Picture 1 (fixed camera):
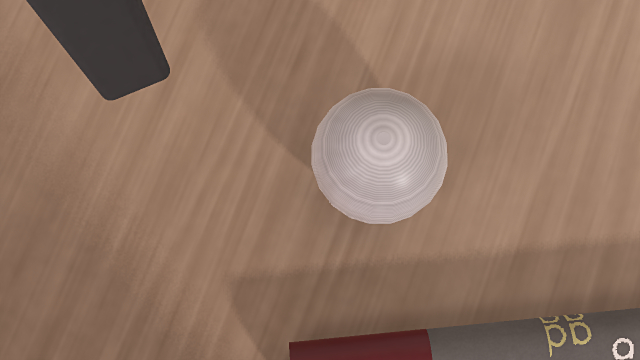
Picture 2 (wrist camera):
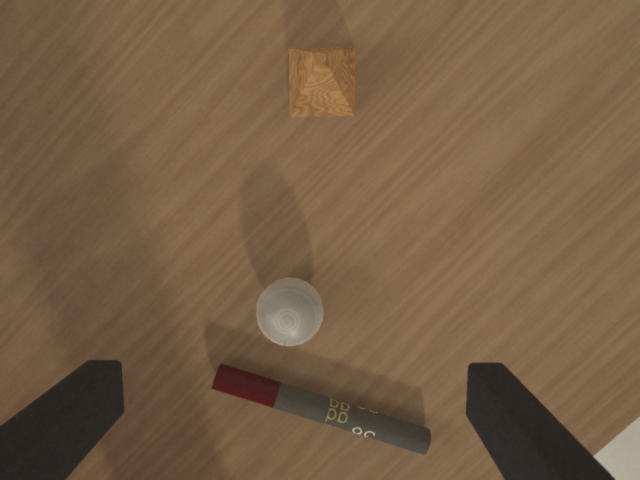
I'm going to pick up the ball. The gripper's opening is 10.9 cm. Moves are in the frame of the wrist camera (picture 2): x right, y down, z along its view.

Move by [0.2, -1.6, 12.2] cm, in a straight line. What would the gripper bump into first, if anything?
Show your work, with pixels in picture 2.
Path of the gripper's tip: [294, 389] to [309, 291]
Height above the table: 13.7 cm to 1.4 cm
Nothing is in the way.
Answer: Nothing

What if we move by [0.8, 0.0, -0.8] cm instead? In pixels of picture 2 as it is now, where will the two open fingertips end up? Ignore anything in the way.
[137, 398] and [502, 401]

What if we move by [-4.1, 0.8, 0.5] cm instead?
[7, 406] and [336, 408]

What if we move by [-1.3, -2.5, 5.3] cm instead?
[149, 290] and [397, 291]

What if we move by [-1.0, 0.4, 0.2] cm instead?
[95, 397] and [432, 400]

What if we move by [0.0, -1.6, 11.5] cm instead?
[212, 293] and [399, 294]

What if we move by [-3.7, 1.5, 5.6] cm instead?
[97, 378] and [341, 379]

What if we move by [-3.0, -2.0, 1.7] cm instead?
[62, 315] and [366, 317]
